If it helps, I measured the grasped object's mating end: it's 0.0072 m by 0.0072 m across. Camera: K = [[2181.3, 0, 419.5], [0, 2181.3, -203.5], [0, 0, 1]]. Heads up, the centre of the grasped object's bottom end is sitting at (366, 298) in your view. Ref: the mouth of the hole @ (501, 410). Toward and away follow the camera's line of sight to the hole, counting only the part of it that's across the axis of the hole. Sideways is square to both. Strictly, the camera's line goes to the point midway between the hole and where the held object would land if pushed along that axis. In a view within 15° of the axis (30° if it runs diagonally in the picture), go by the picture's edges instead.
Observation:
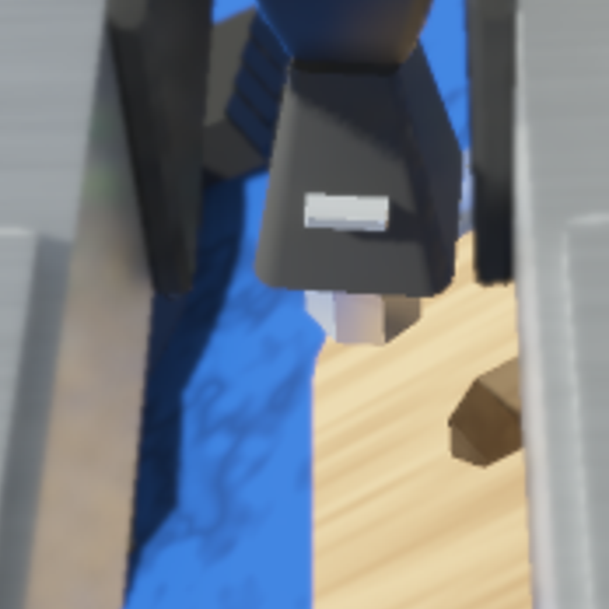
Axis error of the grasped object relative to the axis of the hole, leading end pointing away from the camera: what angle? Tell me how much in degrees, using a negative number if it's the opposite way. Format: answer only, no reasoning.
27.2

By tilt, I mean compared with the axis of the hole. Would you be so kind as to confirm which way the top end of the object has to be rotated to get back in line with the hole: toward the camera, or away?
Away

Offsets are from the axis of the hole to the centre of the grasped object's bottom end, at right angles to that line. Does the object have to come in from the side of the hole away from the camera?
No

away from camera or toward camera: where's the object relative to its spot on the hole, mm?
toward camera, 1 mm

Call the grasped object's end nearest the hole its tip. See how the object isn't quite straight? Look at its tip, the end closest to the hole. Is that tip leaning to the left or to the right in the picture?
Left

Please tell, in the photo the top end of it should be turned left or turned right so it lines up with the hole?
left
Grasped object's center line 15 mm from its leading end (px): (357, 145)
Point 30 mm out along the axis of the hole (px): (232, 113)
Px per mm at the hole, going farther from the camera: 9.6
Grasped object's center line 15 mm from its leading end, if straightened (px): (224, 143)
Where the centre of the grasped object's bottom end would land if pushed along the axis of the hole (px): (494, 437)
